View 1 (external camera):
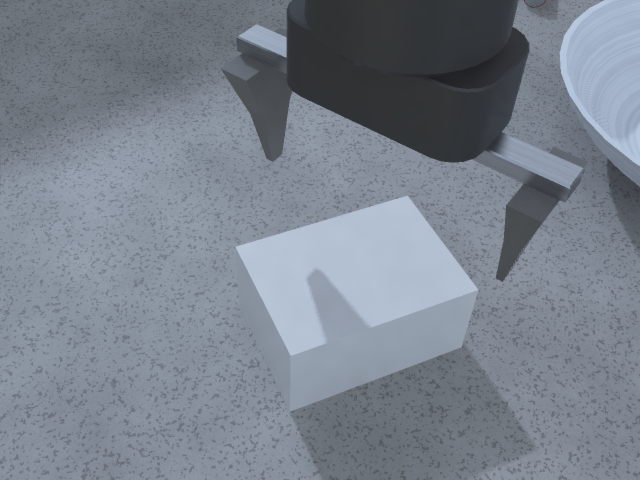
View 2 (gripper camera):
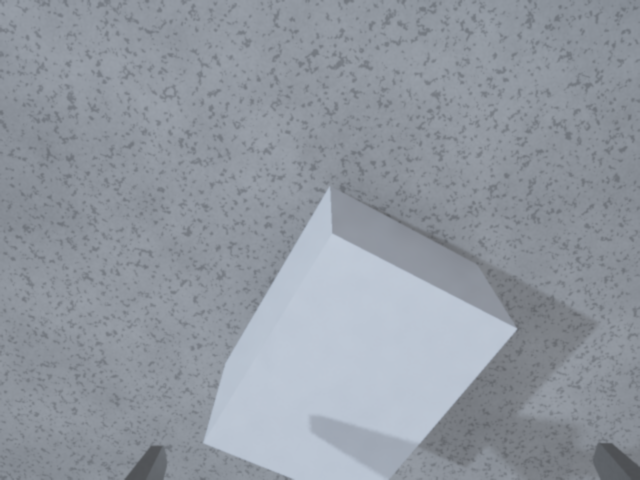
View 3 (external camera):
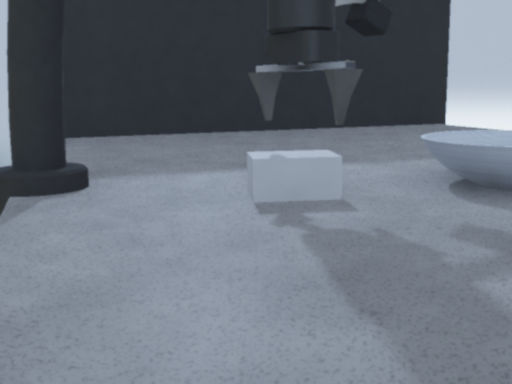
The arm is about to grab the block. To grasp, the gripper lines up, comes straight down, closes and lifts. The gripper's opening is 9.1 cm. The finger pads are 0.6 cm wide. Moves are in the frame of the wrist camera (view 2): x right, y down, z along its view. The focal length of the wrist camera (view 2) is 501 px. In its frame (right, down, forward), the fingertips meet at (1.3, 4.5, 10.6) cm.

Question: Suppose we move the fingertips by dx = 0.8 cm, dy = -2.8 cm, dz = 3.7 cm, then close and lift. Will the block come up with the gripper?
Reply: Yes

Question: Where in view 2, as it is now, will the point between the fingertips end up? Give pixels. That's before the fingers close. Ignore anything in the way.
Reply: (390, 301)
